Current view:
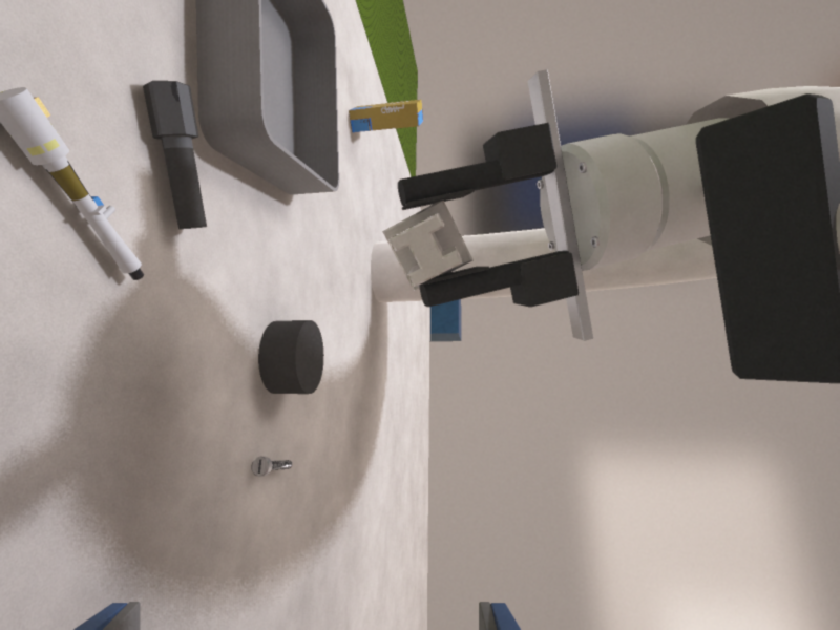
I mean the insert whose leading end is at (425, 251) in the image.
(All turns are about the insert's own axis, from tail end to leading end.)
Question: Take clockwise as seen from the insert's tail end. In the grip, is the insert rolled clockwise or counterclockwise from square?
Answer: Clockwise
